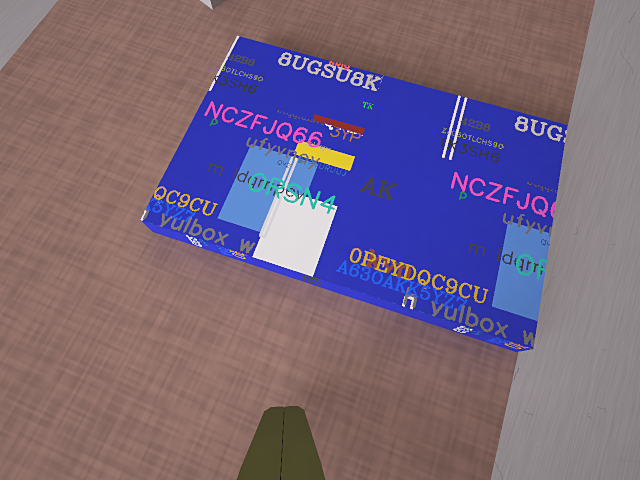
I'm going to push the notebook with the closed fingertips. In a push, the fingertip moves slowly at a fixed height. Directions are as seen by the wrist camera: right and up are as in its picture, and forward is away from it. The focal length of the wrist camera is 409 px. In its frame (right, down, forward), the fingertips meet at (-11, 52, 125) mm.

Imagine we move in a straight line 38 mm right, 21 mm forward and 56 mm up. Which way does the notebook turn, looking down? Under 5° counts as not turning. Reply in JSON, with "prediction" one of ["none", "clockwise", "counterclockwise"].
{"prediction": "counterclockwise"}
